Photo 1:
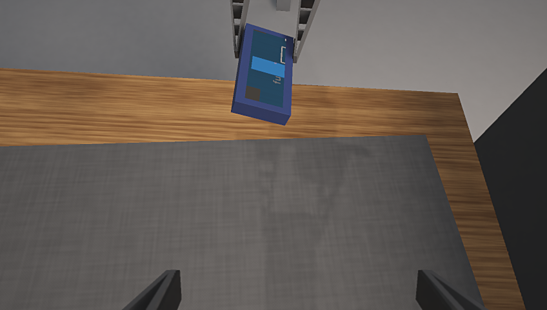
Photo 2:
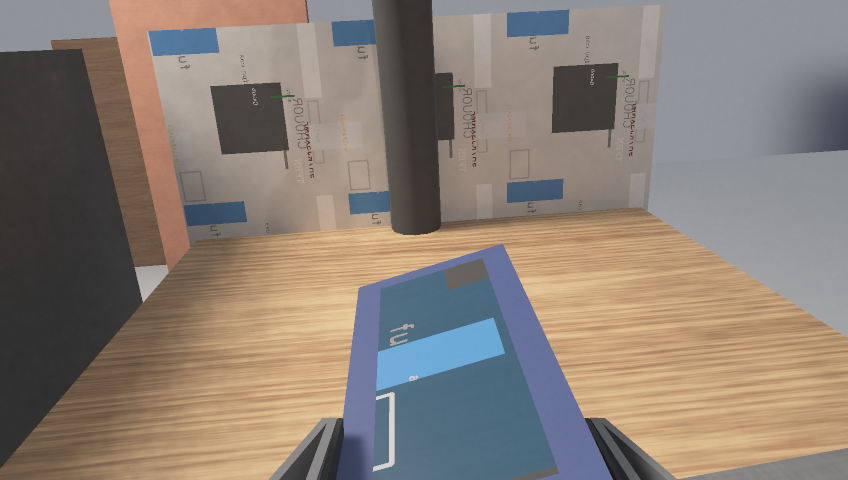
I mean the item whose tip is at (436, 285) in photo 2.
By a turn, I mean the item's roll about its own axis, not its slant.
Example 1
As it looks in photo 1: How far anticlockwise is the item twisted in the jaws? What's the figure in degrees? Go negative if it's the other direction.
-17.4

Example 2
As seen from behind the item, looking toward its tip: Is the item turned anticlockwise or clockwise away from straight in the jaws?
anticlockwise
